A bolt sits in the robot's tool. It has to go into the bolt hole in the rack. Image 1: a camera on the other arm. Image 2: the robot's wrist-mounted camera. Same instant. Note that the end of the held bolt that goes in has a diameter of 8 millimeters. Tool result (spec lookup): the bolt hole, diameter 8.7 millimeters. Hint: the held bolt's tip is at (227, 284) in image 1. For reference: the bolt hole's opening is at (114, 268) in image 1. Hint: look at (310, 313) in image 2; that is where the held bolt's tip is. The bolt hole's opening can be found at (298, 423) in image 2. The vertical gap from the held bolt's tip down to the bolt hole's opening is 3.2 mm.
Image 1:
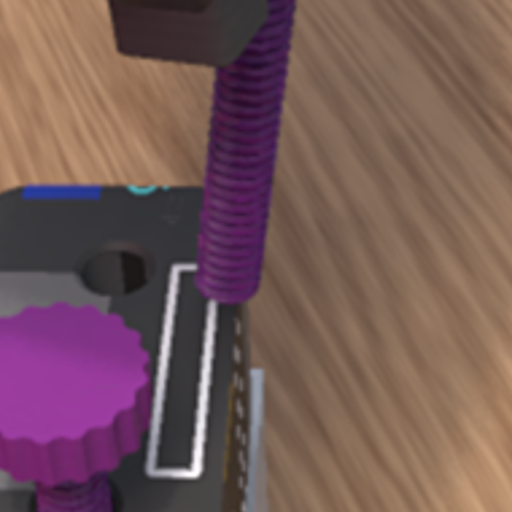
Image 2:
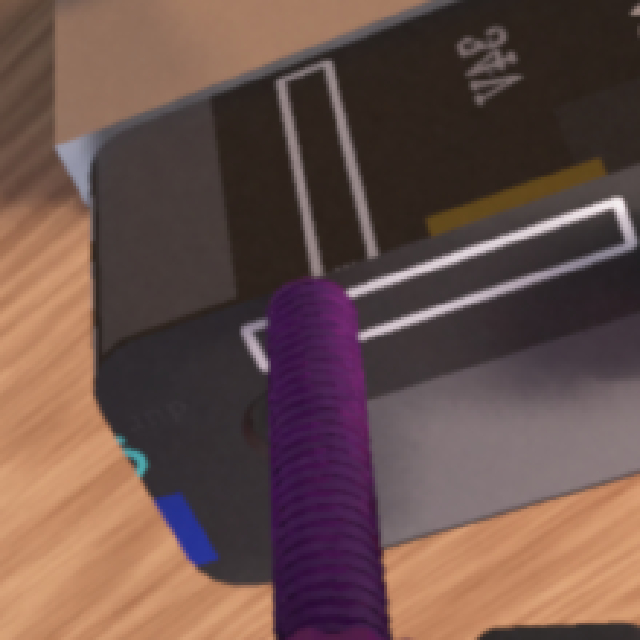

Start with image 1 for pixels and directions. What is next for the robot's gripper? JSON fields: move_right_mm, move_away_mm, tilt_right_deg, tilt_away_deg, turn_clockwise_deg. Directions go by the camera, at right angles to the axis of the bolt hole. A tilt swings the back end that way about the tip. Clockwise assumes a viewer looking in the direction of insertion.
{"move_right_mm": -13.5, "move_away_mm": 8.2, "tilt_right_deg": -7, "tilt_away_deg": -1, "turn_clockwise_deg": 0}
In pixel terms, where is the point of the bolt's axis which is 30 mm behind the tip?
(250, 73)
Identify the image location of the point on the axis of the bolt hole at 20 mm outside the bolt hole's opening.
(100, 139)
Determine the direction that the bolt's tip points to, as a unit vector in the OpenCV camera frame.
[-0.13, 0.74, 0.66]
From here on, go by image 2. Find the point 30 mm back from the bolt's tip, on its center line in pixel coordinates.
(326, 541)
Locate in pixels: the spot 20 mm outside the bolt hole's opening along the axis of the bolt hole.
(323, 582)
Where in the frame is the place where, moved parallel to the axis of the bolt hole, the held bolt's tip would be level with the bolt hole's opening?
(306, 290)
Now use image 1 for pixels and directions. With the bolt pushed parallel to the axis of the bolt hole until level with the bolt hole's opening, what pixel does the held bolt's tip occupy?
(228, 304)
